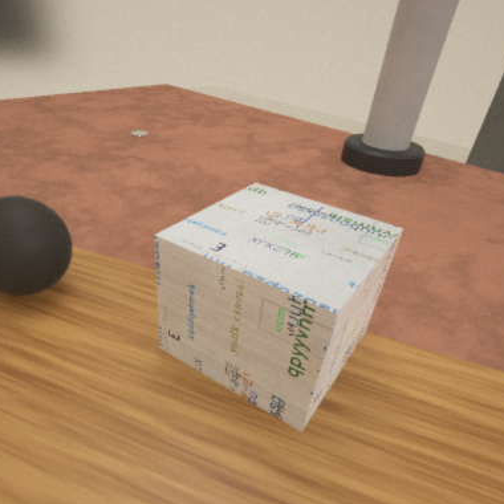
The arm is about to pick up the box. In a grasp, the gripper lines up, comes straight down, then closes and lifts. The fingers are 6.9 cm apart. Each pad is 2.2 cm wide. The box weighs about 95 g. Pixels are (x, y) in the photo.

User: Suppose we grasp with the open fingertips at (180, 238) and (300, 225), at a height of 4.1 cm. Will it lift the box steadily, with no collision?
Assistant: No
